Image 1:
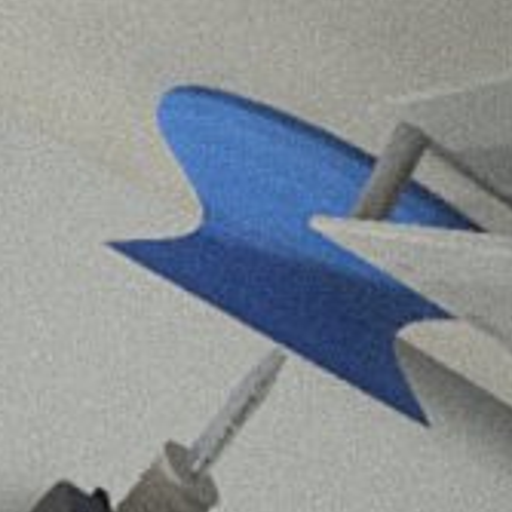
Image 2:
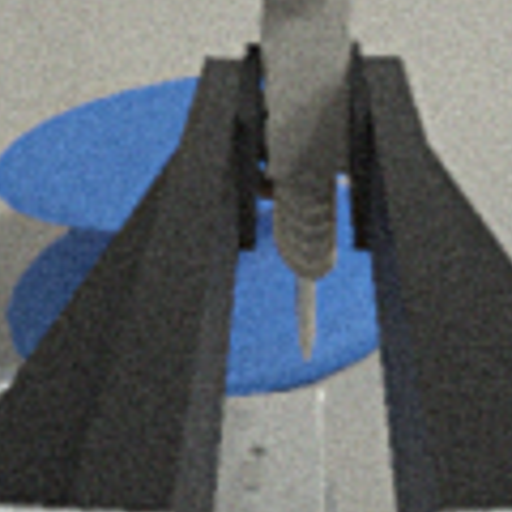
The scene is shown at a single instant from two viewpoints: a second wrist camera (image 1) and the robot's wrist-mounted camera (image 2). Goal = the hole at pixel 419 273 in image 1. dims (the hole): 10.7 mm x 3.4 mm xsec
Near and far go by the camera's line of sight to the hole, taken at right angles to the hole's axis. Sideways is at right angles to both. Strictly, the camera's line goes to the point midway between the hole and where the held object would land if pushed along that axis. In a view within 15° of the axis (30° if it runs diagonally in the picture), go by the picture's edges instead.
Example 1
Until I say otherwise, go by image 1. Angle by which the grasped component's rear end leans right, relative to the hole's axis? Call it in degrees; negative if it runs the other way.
-7

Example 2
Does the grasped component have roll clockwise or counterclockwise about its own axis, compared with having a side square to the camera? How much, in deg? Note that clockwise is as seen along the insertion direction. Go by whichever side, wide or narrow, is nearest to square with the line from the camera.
clockwise, 12 degrees
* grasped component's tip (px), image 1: (281, 350)
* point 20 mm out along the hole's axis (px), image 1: (339, 418)
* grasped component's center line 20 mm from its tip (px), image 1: (182, 481)
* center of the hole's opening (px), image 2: (253, 467)
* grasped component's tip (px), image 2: (304, 352)
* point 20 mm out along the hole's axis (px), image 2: (230, 350)
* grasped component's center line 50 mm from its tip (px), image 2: (303, 4)
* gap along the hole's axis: 0.0165 m
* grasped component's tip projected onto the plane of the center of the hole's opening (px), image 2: (320, 447)
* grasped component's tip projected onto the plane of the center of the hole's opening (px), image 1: (346, 231)
